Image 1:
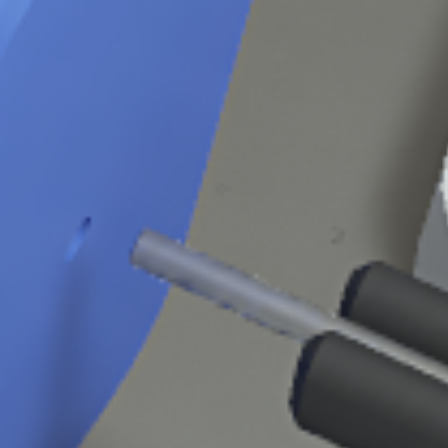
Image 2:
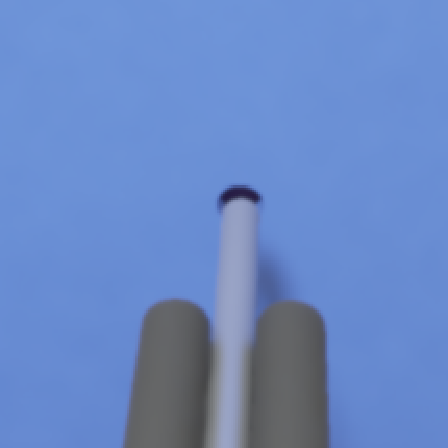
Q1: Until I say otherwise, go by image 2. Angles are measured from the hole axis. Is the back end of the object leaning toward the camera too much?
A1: Yes

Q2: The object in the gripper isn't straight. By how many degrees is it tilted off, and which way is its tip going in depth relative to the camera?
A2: 4°, tip away from the camera

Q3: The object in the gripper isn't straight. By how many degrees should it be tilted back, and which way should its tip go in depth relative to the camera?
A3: 4°, tip toward the camera

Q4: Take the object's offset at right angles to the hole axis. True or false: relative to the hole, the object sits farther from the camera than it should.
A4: False

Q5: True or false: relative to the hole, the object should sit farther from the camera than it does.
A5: True

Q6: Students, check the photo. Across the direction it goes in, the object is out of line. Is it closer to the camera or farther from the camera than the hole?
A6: Closer
